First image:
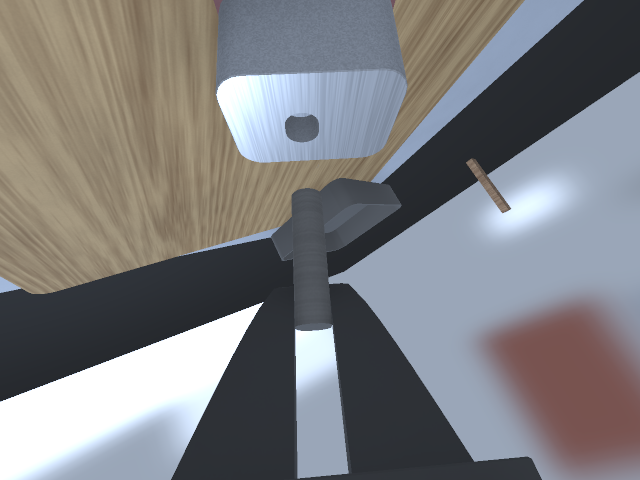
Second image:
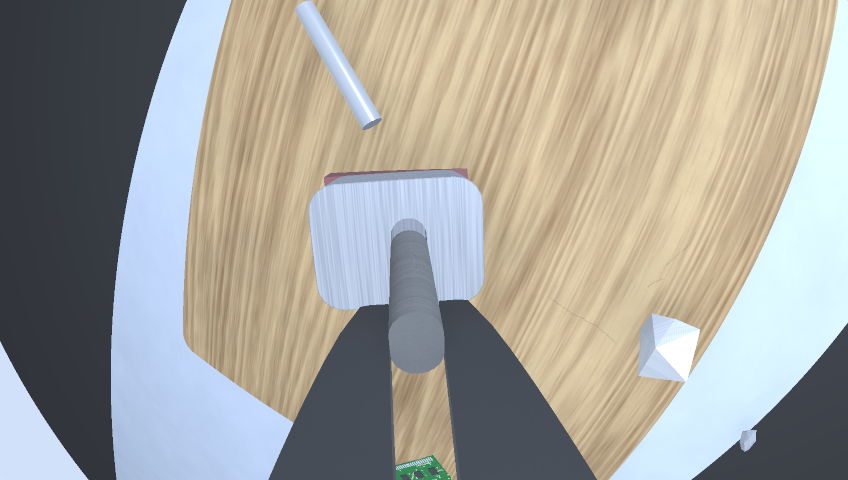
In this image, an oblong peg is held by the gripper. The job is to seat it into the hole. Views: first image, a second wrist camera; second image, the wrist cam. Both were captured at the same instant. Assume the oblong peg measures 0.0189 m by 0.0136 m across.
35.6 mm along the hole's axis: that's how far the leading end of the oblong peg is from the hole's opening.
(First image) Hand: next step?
Tilt the oblong peg's tail end 8.1° away from the camera, pivoting on its tip. Move the oblong peg 3.8 mm towards the camera. Then guide it straight in.
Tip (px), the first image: x=306, y=200
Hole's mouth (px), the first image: x=302, y=128
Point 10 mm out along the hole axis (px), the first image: x=303, y=146
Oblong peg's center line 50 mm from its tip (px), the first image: x=312, y=310
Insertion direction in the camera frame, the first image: [-0.07, -0.96, 0.29]
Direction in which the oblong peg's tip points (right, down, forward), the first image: [-0.07, -0.91, 0.42]
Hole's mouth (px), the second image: x=409, y=241
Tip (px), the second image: x=409, y=254
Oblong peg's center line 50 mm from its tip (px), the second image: x=415, y=330
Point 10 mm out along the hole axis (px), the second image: x=409, y=247
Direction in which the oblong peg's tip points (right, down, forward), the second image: [-0.07, -0.36, 0.93]
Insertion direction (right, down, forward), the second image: [-0.05, -0.23, 0.97]
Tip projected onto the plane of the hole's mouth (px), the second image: x=408, y=233
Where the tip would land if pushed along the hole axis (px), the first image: x=302, y=133

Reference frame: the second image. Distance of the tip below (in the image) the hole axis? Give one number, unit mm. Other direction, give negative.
-3.8
